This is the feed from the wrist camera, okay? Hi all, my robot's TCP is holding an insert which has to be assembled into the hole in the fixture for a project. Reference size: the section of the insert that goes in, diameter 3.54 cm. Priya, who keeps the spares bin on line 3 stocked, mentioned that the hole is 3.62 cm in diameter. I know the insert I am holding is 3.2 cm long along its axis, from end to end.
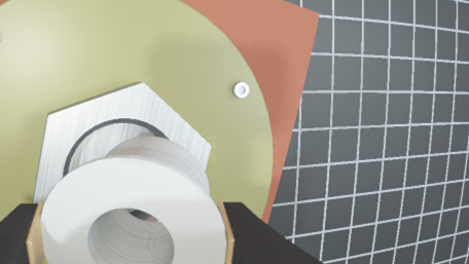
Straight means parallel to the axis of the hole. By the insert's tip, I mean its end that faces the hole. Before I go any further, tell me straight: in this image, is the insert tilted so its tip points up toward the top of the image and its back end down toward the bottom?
Yes
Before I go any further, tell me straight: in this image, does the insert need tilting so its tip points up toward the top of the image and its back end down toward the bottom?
No
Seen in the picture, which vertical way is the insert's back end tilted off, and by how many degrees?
Down, 9.6°
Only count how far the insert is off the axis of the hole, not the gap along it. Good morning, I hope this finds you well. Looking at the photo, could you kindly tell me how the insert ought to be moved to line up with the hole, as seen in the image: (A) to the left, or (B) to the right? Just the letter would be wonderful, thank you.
A
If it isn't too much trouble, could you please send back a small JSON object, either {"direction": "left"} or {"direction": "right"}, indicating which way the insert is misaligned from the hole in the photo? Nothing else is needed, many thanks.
{"direction": "right"}
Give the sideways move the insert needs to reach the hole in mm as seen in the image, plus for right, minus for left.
-6 mm
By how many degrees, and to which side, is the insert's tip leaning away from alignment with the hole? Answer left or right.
23.1 degrees, right
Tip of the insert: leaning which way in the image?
Right
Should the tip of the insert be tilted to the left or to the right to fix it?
The tip should be tilted to the left.
